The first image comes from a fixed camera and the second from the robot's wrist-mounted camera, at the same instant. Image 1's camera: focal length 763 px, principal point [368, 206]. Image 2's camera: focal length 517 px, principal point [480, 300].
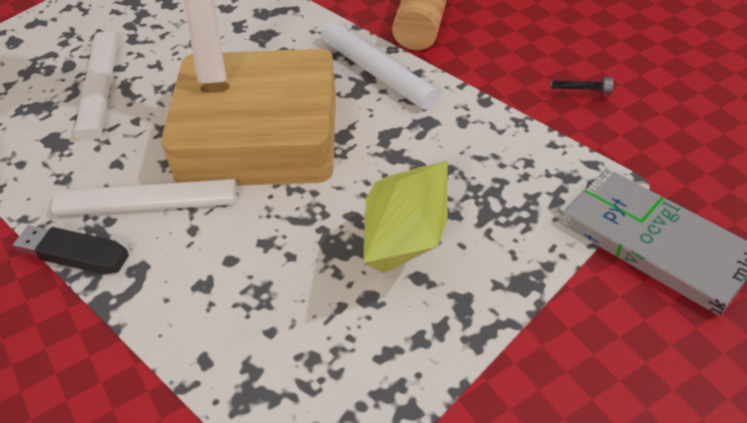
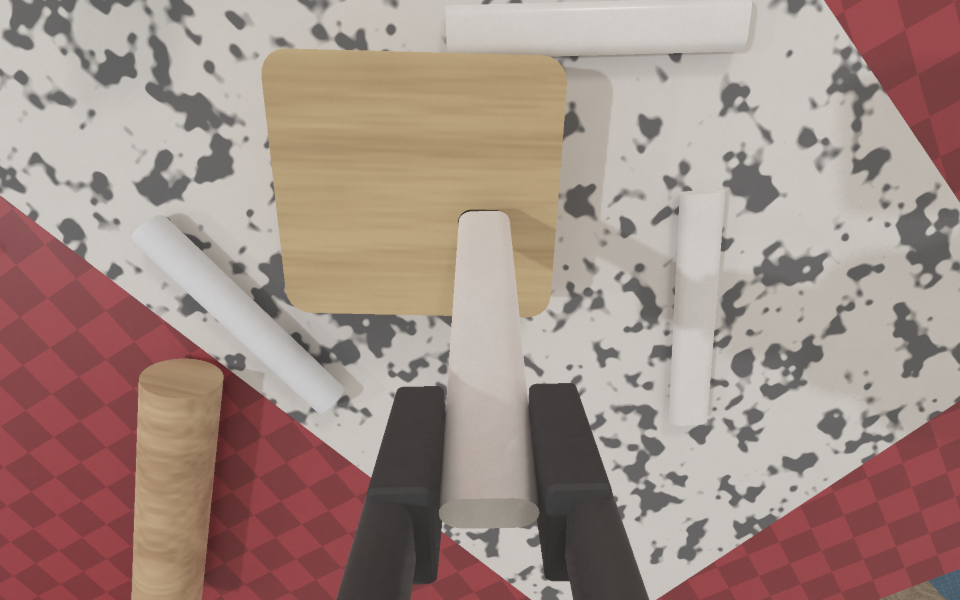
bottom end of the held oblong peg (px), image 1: [212, 79]
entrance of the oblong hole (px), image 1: [215, 87]
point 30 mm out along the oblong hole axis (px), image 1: [202, 35]
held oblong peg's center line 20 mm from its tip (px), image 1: [205, 39]
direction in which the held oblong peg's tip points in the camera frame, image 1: [0.05, 0.84, 0.54]
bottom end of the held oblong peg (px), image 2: [484, 223]
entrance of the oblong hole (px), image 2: [483, 223]
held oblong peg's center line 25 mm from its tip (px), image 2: [485, 275]
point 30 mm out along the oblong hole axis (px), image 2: [484, 253]
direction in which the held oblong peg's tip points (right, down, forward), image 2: [0.00, -0.59, 0.81]
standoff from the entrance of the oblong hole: 5.9 mm
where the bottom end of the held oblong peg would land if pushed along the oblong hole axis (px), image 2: [484, 218]
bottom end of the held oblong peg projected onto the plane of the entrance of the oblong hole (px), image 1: [214, 89]

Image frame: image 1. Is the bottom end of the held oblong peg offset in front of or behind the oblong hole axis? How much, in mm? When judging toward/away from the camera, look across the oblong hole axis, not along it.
1.4 mm in front

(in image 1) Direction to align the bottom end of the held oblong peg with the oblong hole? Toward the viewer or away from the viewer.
away

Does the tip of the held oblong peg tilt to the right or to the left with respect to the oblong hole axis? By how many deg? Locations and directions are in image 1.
4° left

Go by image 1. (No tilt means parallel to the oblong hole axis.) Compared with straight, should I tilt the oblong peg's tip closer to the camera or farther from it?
Farther from the camera.

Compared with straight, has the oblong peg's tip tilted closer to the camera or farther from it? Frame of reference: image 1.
Closer to the camera.

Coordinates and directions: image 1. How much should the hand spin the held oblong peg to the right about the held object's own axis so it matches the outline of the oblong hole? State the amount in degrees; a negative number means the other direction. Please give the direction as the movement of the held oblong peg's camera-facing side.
-3

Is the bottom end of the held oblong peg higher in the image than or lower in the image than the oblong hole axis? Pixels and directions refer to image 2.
higher

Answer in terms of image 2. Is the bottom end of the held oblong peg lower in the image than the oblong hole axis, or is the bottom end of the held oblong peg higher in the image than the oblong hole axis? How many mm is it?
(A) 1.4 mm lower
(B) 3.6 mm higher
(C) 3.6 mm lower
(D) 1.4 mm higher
D

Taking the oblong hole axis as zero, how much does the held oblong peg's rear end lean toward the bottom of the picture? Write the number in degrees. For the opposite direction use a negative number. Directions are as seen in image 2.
15

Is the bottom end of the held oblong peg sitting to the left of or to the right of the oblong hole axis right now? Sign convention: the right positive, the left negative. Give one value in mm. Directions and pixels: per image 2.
0.1
